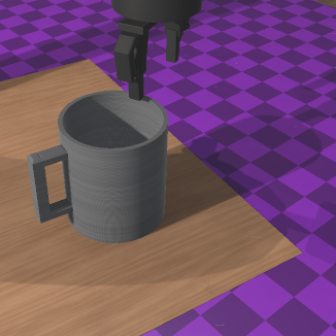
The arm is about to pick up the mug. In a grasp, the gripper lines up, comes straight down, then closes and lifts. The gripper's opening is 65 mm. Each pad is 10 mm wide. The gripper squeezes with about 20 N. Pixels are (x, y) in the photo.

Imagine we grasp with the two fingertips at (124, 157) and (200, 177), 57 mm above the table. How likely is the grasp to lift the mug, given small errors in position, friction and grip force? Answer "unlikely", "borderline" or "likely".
likely
